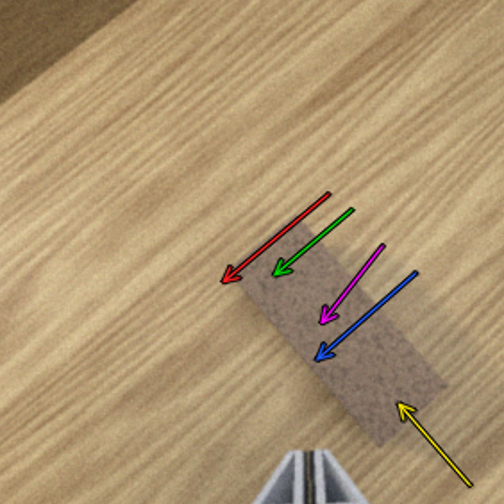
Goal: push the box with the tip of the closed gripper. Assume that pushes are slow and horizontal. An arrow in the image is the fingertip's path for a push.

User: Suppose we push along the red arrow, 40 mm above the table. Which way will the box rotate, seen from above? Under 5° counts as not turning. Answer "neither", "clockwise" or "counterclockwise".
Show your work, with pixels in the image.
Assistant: The push goes from (328, 194) to (223, 281).
In the image, it goes mostly left.
The center of mass is at (334, 331).
The push's line passes above the center of mass.
Pushing left, above the center of mass, turns it counterclockwise.
Answer: counterclockwise
